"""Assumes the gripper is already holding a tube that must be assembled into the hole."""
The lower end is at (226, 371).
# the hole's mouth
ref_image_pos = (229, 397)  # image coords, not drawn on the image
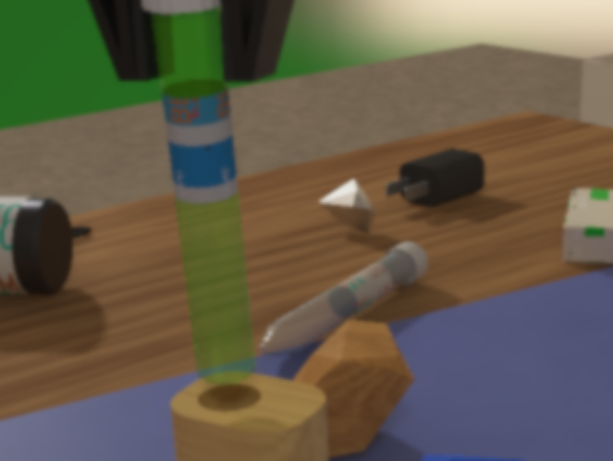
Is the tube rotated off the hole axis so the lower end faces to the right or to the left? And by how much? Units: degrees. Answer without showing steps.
right, 2°
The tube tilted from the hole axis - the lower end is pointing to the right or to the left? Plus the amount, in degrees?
right, 2°
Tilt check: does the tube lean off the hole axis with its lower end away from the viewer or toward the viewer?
away
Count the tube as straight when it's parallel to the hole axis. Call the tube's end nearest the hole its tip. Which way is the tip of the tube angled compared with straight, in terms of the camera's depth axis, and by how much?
Away from the camera, 6°
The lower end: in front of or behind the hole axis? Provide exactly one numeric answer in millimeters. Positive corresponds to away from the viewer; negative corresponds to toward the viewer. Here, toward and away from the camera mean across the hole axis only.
-1.3
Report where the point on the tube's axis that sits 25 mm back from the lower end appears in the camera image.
(216, 279)
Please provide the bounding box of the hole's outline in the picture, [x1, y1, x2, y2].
[197, 383, 261, 411]
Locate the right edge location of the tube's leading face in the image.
(252, 368)
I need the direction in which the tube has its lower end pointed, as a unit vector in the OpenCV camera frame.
[0.05, 0.87, 0.49]
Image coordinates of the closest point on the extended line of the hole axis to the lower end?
(227, 369)
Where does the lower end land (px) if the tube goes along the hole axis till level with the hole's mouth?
(228, 399)
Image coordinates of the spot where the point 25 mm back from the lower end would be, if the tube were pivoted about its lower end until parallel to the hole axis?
(219, 274)
